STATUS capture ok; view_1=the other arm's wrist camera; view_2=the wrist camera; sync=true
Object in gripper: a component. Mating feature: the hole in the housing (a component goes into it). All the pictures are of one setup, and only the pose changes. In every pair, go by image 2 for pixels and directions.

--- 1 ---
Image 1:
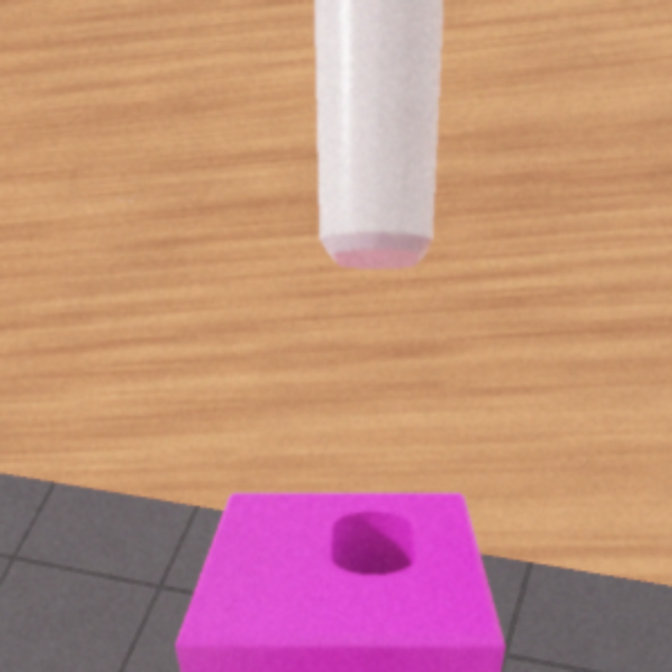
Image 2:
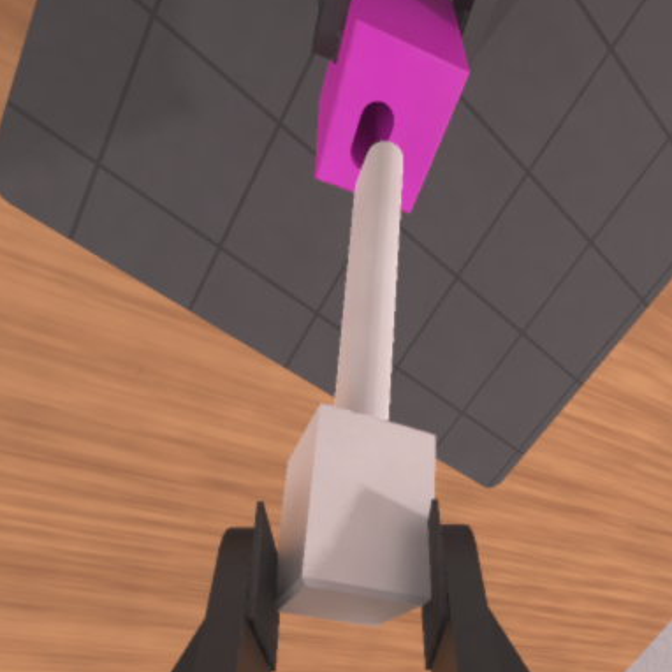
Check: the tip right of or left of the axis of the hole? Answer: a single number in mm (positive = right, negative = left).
1
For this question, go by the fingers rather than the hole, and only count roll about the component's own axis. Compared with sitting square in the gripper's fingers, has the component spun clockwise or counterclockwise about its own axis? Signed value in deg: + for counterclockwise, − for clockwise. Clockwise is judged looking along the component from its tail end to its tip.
-22
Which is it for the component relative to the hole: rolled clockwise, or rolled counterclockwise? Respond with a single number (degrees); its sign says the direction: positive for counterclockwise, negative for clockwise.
-2

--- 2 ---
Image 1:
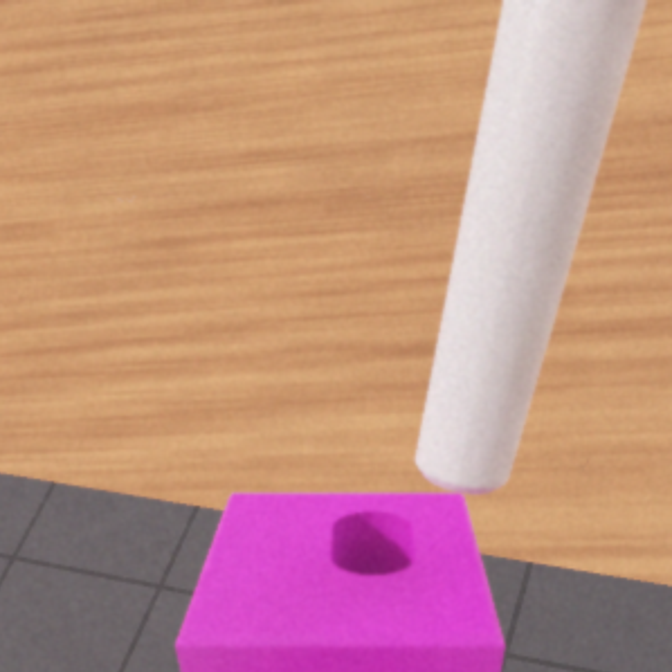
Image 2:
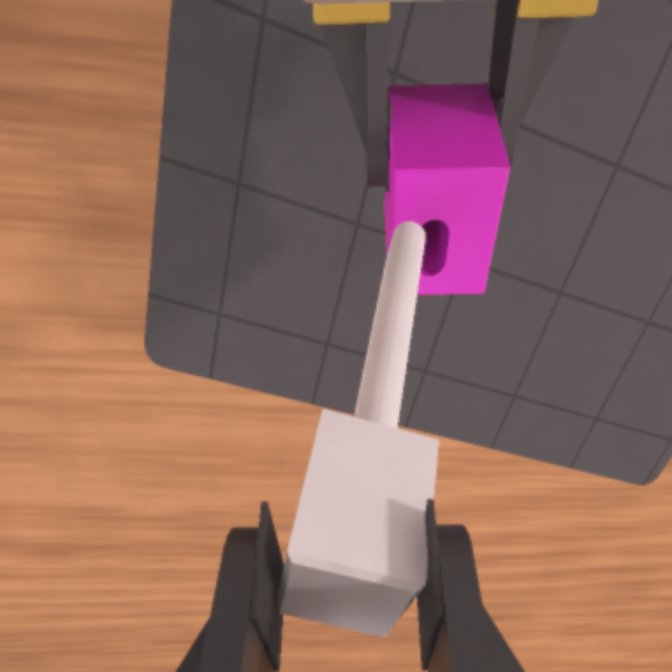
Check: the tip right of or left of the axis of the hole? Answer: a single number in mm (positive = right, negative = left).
-7
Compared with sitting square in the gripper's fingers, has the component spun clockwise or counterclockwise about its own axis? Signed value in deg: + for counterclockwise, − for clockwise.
-13
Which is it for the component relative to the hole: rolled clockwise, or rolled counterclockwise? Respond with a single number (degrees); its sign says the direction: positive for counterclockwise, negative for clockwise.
-13

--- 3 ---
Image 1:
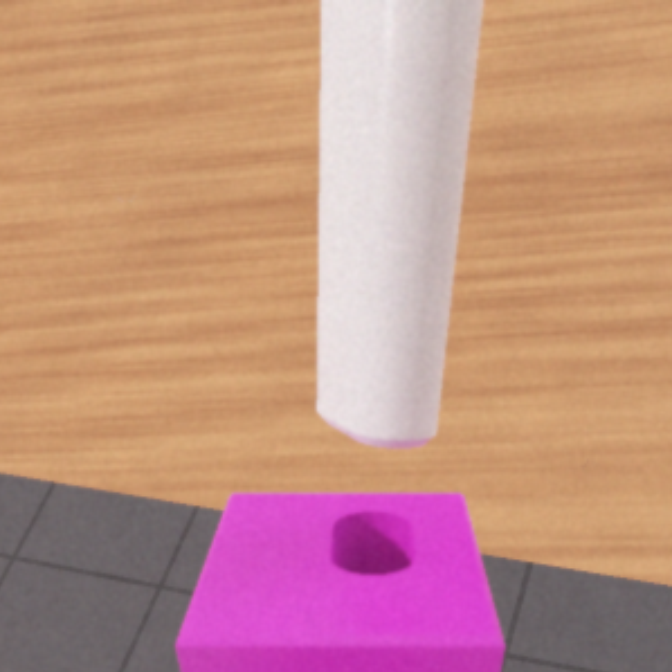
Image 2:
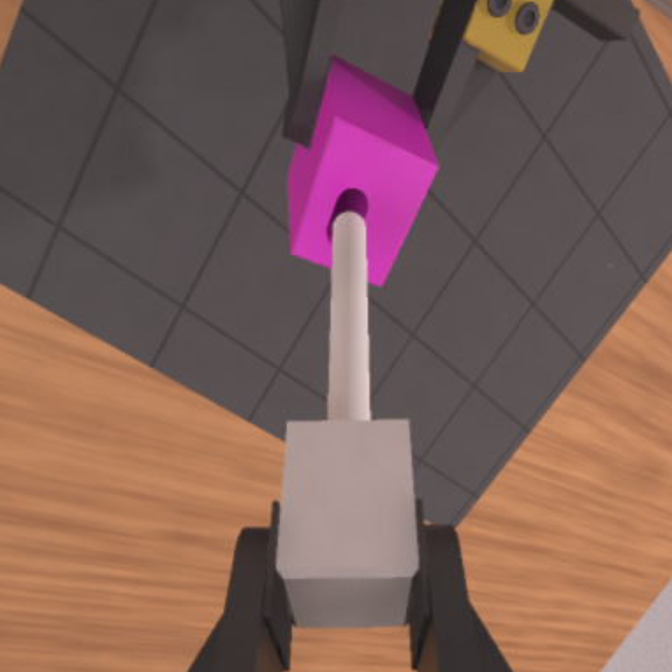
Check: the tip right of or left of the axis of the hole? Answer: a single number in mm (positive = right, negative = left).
0
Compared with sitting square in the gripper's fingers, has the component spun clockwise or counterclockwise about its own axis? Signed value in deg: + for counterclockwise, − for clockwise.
0
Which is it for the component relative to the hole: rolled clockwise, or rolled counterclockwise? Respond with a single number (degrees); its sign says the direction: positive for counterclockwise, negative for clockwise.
24
